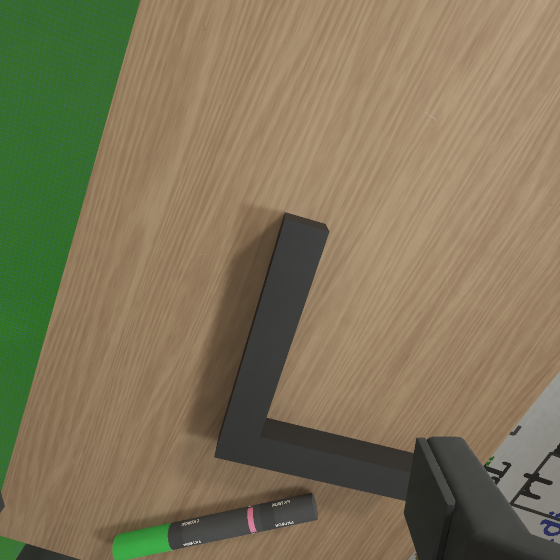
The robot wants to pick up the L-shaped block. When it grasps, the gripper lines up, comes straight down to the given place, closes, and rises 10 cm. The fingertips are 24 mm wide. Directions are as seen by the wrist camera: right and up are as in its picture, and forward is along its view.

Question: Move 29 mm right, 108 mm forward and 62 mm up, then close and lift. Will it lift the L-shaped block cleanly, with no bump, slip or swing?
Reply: Yes.
